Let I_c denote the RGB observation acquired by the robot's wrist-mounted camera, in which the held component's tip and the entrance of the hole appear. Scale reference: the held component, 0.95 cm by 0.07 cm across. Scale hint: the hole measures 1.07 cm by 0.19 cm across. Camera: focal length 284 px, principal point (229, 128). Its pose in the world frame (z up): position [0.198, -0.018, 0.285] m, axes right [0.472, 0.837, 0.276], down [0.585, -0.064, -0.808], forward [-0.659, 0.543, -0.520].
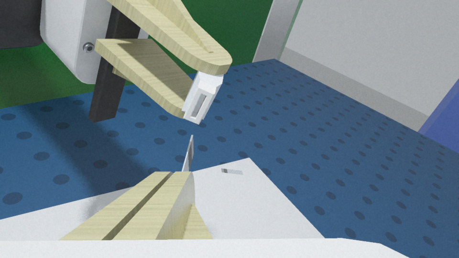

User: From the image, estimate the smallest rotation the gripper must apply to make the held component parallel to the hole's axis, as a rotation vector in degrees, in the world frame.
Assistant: [0, 0, 0]
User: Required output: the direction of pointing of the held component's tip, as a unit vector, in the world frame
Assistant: [-0.85, 0.53, 0.07]
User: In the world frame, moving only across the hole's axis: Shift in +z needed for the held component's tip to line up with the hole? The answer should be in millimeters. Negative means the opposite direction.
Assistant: 16.4
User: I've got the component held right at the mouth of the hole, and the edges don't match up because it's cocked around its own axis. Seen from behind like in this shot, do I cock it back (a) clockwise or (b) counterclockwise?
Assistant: a
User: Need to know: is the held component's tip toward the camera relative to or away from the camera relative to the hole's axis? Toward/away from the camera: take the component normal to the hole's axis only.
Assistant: away
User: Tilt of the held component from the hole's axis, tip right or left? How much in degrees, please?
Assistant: 0 degrees
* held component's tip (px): (192, 144)
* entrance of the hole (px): (198, 106)
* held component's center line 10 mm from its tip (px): (188, 161)
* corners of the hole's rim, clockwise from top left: (201, 94), (206, 96), (195, 118), (190, 116)
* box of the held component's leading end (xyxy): [191, 134, 193, 153]
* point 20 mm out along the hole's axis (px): (188, 140)
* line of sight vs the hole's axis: 33 degrees
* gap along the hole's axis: 1.9 mm
